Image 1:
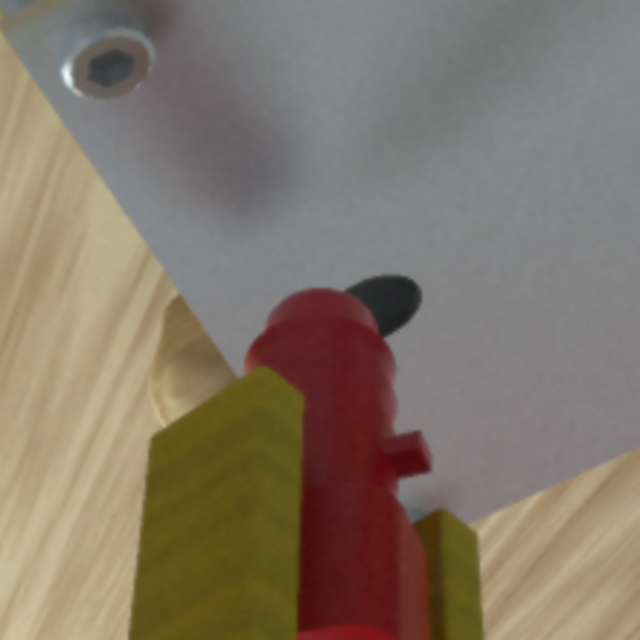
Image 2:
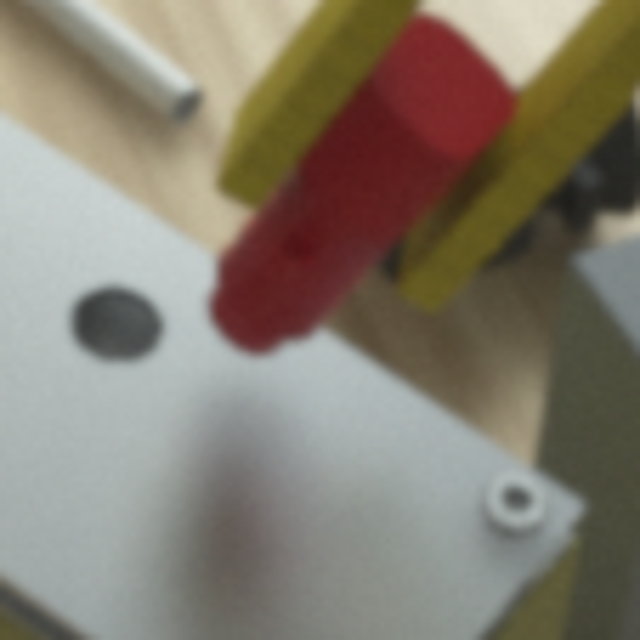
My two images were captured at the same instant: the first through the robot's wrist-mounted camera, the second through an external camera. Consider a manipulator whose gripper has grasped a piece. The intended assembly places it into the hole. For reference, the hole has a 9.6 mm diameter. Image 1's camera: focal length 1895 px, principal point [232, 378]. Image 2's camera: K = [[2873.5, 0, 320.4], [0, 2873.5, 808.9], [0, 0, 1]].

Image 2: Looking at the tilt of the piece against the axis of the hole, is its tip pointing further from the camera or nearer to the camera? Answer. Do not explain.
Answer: nearer

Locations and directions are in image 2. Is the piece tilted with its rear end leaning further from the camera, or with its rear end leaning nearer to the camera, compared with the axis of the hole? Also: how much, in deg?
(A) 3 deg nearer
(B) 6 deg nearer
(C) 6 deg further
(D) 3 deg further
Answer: C

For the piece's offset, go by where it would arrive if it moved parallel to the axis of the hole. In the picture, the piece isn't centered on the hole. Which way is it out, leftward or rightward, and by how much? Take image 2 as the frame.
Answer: Rightward, 13 mm

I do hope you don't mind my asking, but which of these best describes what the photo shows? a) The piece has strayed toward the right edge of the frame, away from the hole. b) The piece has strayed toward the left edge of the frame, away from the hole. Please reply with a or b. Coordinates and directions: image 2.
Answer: a

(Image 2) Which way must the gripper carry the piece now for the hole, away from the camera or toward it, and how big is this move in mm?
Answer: Away from the camera, 2 mm.

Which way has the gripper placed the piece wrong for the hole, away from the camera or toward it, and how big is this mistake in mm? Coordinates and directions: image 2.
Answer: Toward the camera, 2 mm.

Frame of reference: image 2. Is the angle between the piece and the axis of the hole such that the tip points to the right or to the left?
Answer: left

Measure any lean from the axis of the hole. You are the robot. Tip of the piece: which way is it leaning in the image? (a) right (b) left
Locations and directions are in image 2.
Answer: b
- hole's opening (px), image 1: [371, 310]
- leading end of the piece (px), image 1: [321, 327]
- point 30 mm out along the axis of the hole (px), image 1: [493, 588]
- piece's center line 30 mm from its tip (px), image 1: [314, 613]
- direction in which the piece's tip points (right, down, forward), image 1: [0.05, -0.70, 0.72]
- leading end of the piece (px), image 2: [245, 319]
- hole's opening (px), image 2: [116, 324]
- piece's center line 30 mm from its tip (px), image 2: [402, 132]
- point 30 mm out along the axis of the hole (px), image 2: [144, 130]
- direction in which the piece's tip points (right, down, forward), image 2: [-0.50, 0.44, 0.75]
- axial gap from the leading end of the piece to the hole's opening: 8 mm
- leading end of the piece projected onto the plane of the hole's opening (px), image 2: [236, 366]
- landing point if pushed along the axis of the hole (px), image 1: [291, 256]
